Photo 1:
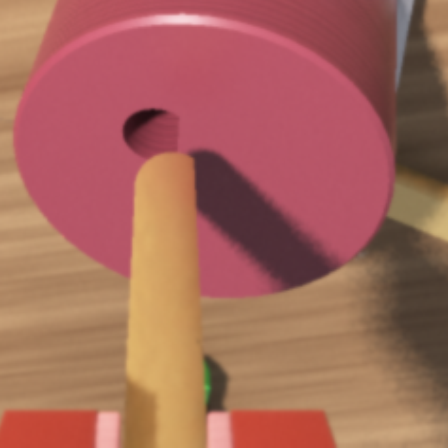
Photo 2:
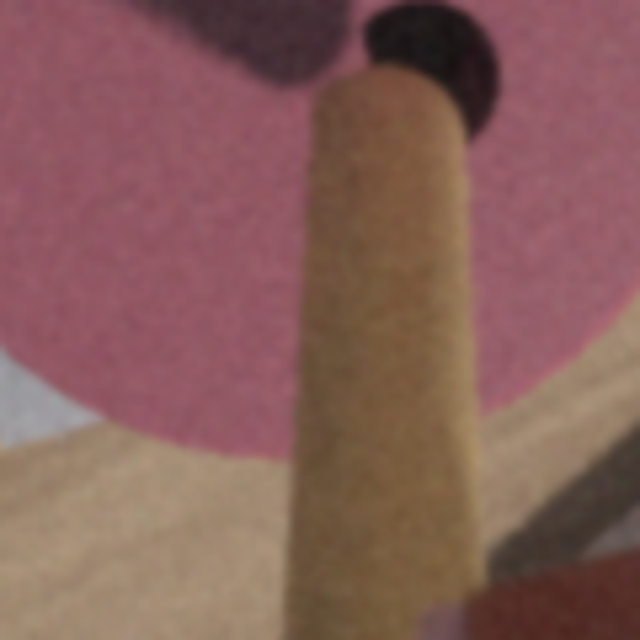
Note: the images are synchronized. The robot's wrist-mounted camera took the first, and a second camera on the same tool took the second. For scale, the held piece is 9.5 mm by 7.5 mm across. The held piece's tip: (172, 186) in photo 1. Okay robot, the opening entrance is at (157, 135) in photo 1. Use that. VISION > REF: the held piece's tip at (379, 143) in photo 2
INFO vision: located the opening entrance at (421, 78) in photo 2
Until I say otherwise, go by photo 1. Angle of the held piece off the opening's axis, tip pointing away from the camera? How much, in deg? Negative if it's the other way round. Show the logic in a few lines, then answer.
Tip at (172, 186)
30 mm back along its center line: (173, 321)
If it were straight, that would be at (130, 385)
The difference has a component of 57.8 px closer to the camera
At about 5.88 px/mm, that's 57.8 / 5.88 = 9.8 mm
Its rear end leans asin(9.8 / 30) = 19° that way, so its tip points farther from the camera
=> 19
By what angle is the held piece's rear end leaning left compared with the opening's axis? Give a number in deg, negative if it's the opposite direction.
-6
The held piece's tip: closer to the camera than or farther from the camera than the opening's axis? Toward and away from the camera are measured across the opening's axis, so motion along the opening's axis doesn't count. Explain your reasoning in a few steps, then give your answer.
Tip at (172, 186), opening at (157, 135)
Gap along the axis ≈ 10.2 mm
Pushed straight in, it lands at (183, 131)
Its miss has a component of 9.8 px closer to the camera
Scale that way ≈ 5.41 px/mm
Offset = 9.8 / 5.41 = 1.8 mm
=> Closer
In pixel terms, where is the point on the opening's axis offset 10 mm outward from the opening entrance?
(145, 189)
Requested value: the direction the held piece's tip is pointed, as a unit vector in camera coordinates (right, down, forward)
[0.00, -0.29, 0.96]
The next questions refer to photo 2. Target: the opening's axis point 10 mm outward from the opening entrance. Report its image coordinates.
(432, 101)
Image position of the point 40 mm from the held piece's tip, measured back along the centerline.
(375, 594)
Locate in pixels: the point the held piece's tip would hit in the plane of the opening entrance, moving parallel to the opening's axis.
(370, 117)
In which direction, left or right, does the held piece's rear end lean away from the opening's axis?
Left
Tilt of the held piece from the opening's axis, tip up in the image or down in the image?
Up
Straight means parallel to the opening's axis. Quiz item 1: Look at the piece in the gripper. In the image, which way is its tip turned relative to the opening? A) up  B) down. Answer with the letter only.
A
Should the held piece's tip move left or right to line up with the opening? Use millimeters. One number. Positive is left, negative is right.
-3.0
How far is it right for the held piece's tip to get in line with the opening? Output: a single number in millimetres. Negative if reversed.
3.0
